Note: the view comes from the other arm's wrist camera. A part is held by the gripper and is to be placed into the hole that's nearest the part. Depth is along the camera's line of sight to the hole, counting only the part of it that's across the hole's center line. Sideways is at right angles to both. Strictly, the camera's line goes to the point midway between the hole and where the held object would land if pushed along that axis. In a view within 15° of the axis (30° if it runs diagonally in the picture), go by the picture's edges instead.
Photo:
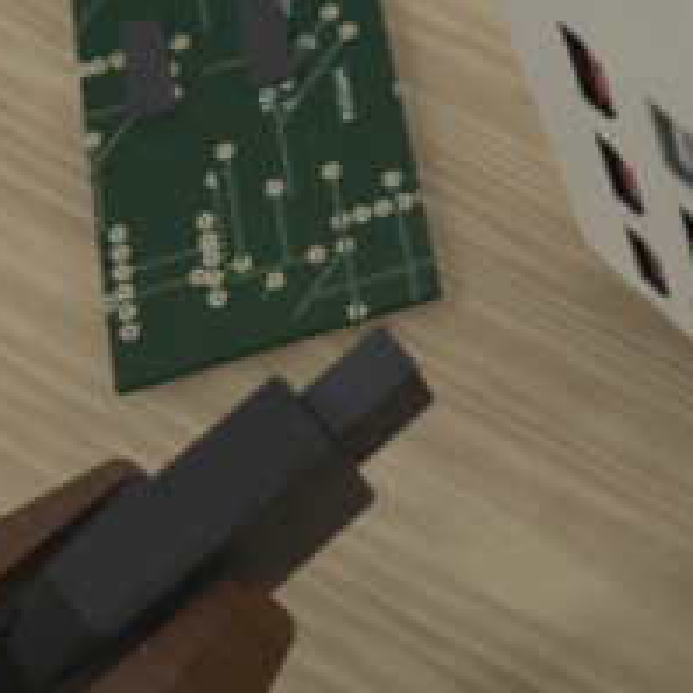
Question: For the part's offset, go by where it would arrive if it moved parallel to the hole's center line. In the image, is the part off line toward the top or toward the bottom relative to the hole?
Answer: Toward the top
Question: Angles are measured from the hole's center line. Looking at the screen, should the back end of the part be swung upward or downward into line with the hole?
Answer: downward
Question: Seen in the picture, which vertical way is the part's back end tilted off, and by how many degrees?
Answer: Up, 2.8°
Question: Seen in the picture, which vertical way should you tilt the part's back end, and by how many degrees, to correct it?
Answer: Down, 2.8°
